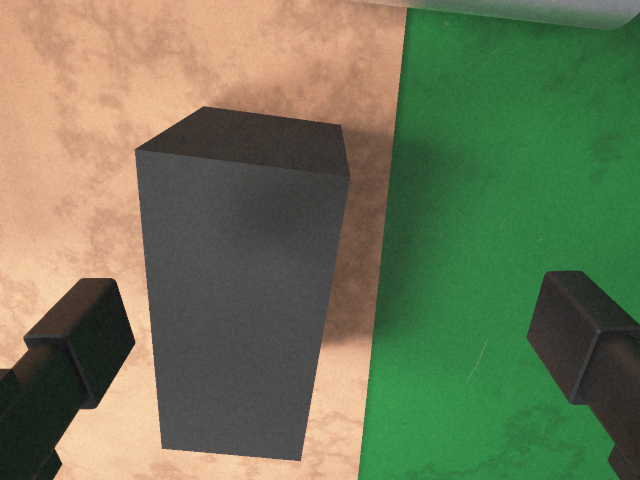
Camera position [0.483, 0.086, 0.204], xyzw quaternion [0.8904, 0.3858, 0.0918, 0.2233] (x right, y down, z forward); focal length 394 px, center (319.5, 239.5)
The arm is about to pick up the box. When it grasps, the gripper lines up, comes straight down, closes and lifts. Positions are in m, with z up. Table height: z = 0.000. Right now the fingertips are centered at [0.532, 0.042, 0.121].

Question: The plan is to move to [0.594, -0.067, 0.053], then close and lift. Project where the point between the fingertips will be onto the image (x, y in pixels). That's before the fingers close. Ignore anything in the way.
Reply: [259, 405]

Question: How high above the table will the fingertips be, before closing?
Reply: 0.053 m

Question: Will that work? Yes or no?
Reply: Yes

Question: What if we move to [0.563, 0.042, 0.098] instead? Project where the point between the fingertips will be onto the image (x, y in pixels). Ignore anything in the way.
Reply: [388, 321]

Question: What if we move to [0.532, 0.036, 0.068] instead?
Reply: [316, 232]
